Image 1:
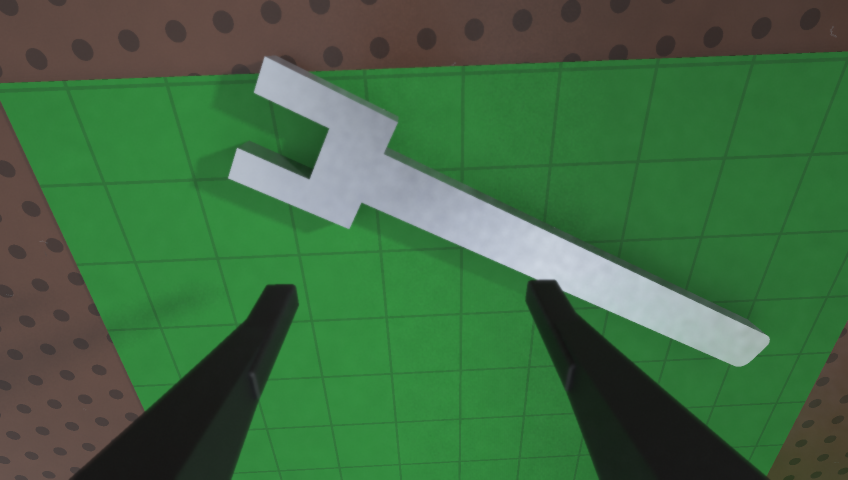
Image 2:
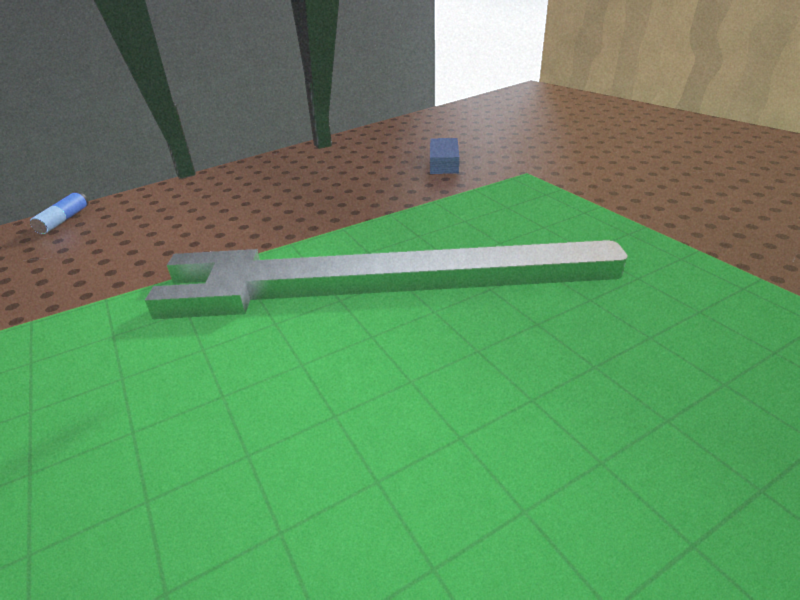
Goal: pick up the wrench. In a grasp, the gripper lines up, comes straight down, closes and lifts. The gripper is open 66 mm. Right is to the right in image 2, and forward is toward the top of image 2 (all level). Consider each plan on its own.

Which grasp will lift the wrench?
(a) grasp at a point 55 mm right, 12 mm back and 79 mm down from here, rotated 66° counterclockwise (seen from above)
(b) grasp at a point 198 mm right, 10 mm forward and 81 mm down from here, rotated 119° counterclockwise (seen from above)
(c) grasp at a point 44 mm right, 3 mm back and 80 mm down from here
(a)

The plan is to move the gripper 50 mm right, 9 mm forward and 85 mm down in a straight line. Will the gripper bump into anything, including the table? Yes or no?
Yes

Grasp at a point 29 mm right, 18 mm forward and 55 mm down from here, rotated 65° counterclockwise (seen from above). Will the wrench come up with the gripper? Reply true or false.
false

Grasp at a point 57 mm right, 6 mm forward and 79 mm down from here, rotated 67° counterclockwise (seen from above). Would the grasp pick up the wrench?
Yes.

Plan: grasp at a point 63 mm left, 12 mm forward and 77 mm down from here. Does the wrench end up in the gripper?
No

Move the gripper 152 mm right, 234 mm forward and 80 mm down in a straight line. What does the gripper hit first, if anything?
The block

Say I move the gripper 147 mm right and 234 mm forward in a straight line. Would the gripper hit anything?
No.

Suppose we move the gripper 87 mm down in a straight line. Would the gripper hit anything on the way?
Yes.
